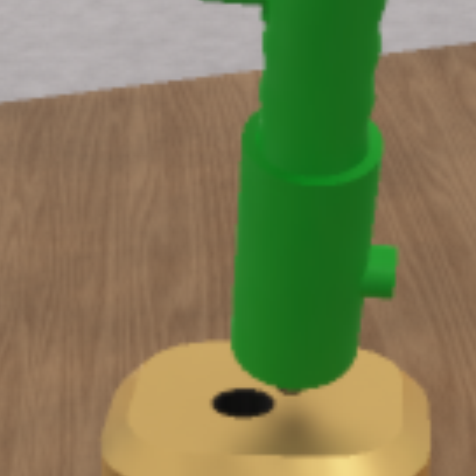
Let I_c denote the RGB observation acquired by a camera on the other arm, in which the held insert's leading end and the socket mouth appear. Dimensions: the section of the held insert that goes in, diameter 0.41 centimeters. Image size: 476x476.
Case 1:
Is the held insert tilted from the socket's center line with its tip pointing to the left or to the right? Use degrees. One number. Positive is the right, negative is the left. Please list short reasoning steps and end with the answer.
Tip at [290, 385]
30 mm back along its center line: [318, 74]
If it were straight, that would be at [293, 7]
The difference has a component of 22.6 px to the right
At about 14.6 px/mm, that's 22.6 / 14.6 = 1.5 mm
Its back end leans asin(1.5 / 30) = 3° that way, so its tip points to the left
So: -3
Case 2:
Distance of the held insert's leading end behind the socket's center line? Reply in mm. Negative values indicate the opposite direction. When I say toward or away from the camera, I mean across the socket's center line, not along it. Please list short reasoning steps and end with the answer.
Tip at [290, 385], socket at [243, 402]
Gap along the axis ≈ 1.2 mm
Pushed straight in, it lands at [290, 398]
Its miss has a component of 4.3 px away from the viewer
Scale that way ≈ 5.93 px/mm
Offset = 4.3 / 5.93 = 0.7 mm
So: 0.7
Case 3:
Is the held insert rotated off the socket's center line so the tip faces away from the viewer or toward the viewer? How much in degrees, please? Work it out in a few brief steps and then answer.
If it were straight, the held insert would be seen about 63° from end-on
It's seen about 44° from end-on
Its back end leans 63 - 44 = 19° toward the viewer, so its tip points away from the viewer
So: away, 19 degrees
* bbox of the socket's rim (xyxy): [214, 389, 272, 416]
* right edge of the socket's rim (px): [272, 403]
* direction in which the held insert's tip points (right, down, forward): [-0.07, 0.70, 0.71]
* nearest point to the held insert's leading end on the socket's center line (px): [243, 389]
